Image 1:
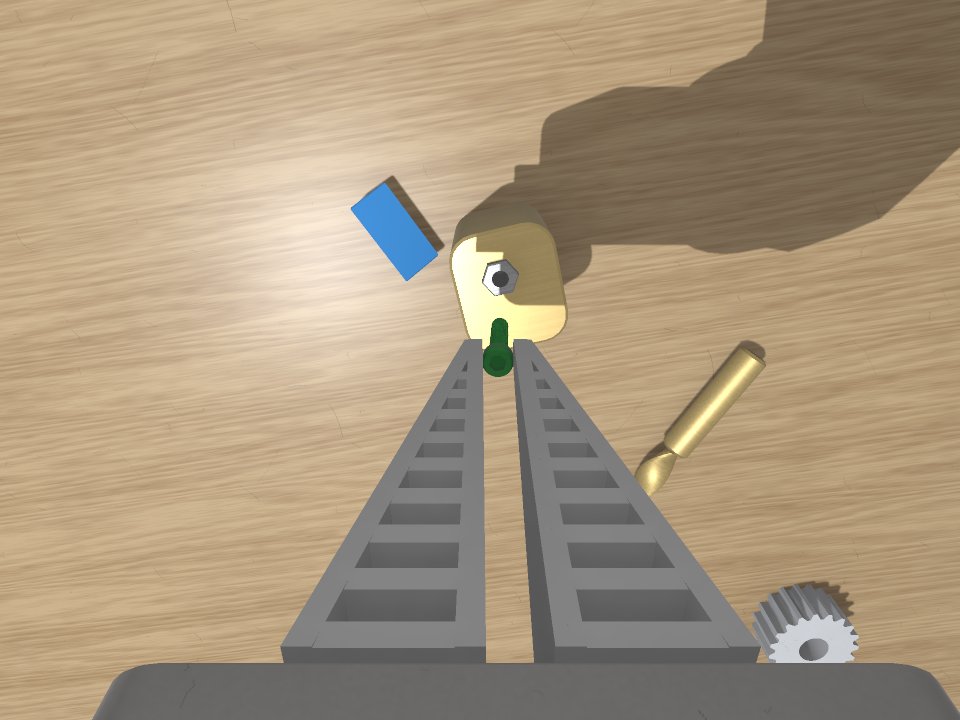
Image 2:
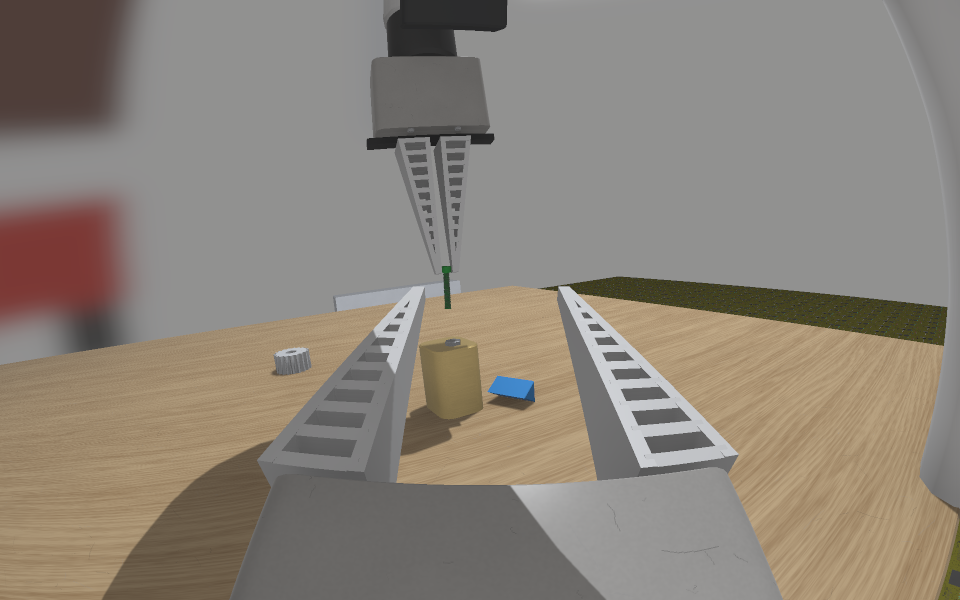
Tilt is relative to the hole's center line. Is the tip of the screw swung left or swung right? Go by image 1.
It's swung right.
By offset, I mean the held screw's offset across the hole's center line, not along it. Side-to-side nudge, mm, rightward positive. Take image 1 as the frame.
2 mm
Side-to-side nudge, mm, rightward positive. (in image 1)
2 mm
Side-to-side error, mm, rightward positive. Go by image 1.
-2 mm
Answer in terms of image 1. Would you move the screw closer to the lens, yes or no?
Yes
